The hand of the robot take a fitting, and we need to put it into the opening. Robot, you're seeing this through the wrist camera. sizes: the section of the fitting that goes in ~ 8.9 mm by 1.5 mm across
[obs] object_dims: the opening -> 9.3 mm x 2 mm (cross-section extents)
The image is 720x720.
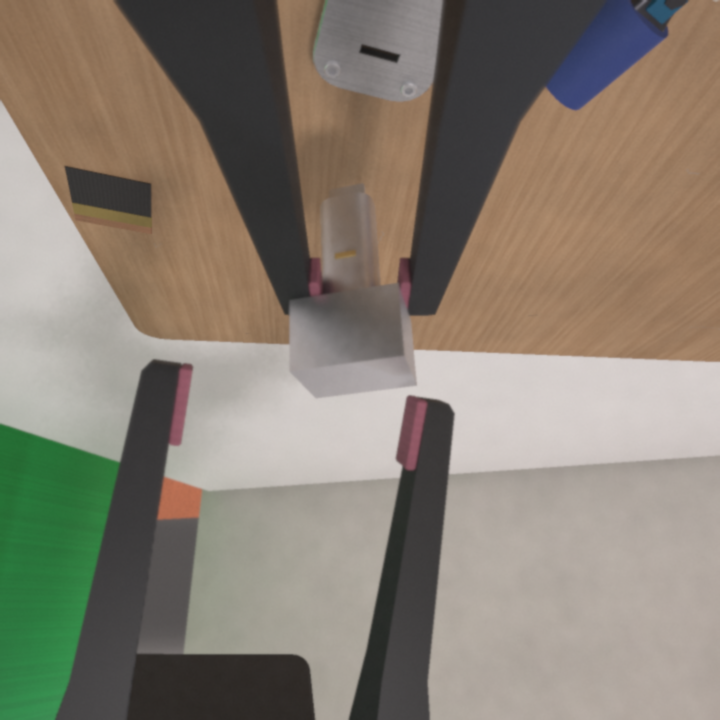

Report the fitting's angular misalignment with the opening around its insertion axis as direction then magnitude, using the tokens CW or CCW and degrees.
CCW 30
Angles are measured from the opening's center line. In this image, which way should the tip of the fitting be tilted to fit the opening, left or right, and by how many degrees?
Right, 3 degrees
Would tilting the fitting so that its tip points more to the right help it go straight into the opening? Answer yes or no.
yes
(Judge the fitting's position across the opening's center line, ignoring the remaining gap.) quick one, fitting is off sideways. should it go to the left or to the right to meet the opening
to the right
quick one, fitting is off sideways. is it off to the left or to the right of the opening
to the left
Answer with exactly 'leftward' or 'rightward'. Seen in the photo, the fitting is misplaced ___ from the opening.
leftward
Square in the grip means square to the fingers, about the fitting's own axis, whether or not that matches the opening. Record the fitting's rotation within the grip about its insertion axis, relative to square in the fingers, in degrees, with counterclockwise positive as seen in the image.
+13°
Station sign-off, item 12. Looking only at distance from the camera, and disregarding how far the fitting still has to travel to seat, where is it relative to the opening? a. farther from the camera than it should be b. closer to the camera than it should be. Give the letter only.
a
